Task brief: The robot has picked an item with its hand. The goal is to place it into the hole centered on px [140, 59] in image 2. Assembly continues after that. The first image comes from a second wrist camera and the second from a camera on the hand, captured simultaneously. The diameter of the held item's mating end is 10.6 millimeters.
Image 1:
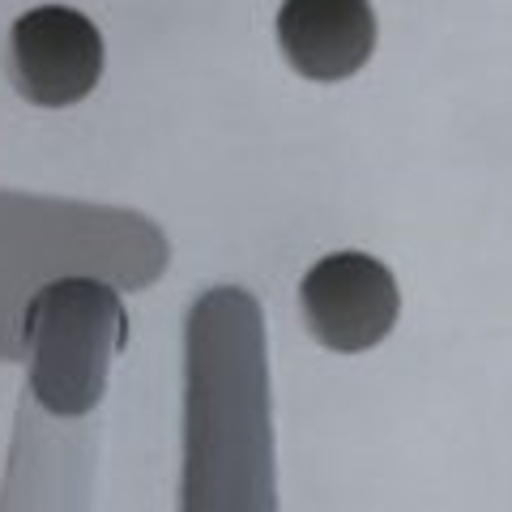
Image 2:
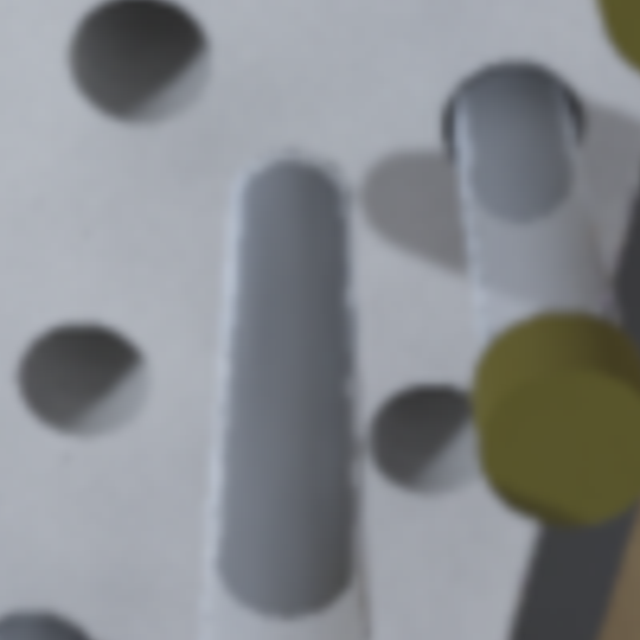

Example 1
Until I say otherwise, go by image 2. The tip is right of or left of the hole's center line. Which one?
right
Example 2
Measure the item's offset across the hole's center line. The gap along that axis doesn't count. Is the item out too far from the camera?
Yes
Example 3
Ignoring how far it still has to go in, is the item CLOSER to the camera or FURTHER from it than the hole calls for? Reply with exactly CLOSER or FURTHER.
FURTHER
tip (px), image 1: [227, 315]
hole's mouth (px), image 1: [348, 302]
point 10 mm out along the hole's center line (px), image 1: [357, 349]
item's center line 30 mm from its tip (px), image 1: [230, 491]
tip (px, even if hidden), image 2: [291, 198]
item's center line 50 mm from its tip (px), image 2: [287, 540]
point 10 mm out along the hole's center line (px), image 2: [131, 106]
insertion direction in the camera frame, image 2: [0.02, -0.42, 0.91]
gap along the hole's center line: 10.5 mm
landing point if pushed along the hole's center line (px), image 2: [292, 146]
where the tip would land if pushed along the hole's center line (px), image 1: [225, 267]
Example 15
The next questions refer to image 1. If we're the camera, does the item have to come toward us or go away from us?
away from us
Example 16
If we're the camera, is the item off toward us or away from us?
toward us
